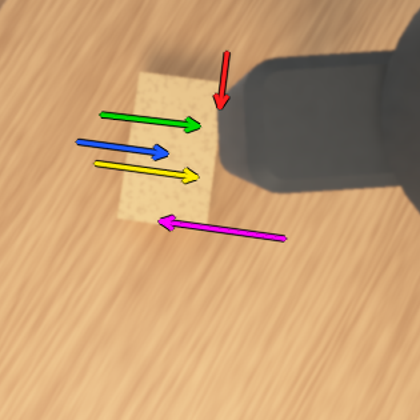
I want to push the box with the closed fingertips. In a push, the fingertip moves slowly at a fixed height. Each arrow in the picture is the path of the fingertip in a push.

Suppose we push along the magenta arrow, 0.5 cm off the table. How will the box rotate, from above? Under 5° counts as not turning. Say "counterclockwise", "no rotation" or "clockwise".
clockwise
